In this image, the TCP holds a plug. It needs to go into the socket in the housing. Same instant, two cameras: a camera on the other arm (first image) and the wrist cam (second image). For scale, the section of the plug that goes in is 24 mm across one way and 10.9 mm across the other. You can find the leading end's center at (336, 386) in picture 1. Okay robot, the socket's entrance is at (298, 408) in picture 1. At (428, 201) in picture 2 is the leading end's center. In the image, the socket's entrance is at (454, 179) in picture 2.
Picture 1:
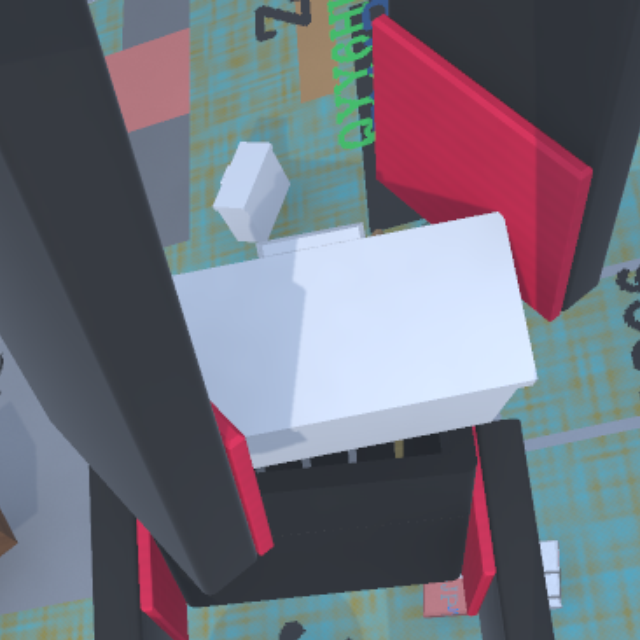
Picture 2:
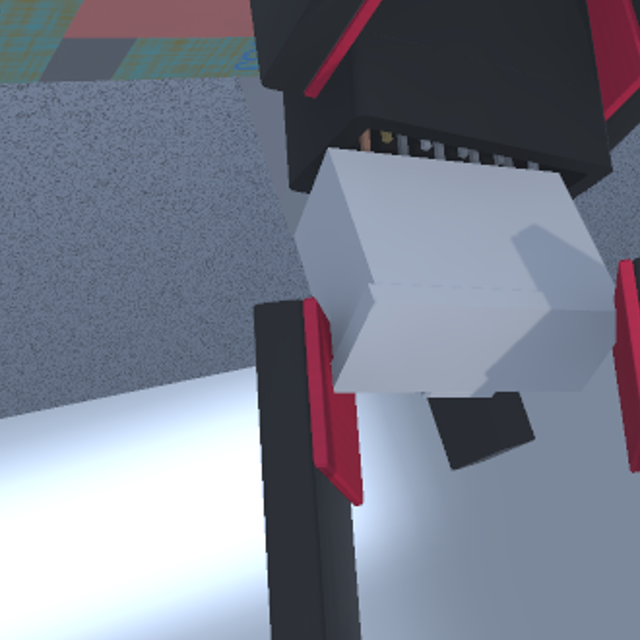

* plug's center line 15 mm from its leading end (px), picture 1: (330, 345)
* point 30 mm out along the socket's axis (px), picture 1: (256, 147)
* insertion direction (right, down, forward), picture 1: [0.04, 0.42, 0.91]
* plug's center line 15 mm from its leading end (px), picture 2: (475, 318)
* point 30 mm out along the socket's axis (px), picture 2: (486, 477)
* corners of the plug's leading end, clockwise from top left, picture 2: (327, 145), (557, 170), (513, 248), (293, 233)
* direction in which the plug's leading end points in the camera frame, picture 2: [-0.31, -0.77, 0.55]
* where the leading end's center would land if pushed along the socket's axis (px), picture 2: (425, 172)
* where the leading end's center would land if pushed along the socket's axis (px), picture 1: (338, 405)
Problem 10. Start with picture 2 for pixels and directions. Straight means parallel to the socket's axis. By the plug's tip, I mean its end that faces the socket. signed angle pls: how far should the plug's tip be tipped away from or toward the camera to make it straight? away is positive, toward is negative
-18.1°
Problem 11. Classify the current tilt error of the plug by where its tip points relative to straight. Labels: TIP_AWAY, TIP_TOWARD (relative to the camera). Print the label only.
TIP_AWAY
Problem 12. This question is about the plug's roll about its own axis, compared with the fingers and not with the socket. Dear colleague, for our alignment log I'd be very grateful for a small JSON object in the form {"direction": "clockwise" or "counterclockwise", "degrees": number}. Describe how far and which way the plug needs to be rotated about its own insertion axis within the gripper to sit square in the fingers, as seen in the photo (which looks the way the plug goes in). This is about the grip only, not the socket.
{"direction": "counterclockwise", "degrees": 29.0}
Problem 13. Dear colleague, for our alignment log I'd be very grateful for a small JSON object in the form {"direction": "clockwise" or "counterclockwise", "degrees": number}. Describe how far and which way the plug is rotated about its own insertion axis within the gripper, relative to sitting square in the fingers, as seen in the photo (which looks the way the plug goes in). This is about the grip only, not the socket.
{"direction": "clockwise", "degrees": 29.0}
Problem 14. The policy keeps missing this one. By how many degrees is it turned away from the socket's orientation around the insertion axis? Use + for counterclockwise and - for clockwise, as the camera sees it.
5.0°
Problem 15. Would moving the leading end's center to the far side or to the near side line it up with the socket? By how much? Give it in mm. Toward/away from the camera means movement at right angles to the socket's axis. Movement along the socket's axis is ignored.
far side, 2.0 mm
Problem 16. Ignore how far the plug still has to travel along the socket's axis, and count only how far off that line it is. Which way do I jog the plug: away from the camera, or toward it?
away
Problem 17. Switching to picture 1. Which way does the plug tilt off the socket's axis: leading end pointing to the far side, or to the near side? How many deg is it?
far side, 21.6°
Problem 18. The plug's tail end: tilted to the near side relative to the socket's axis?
yes
